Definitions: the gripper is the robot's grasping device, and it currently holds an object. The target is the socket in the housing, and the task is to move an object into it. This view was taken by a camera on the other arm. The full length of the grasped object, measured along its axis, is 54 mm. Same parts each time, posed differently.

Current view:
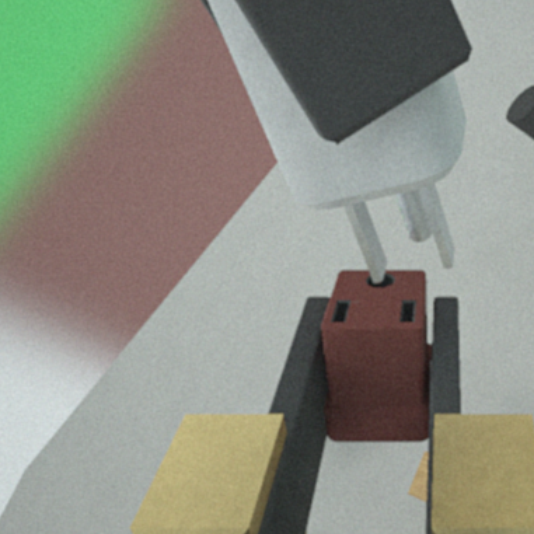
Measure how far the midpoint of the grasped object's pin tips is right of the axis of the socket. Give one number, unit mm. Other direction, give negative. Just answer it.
8.2
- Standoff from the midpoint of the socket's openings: 11.6 mm

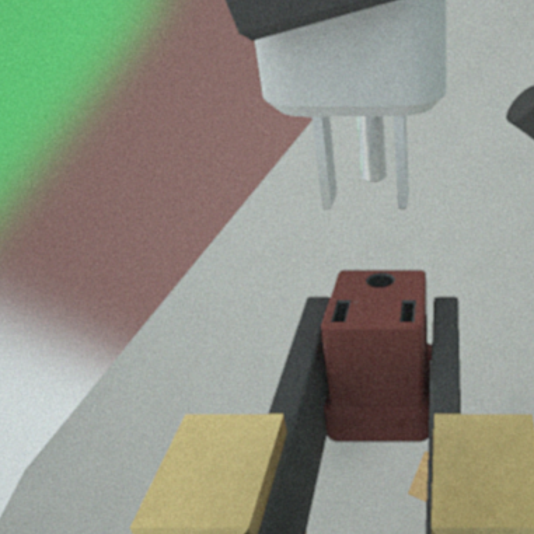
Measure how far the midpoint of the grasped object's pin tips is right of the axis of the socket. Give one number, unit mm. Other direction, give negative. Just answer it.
0.0
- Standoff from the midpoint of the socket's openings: 22.5 mm
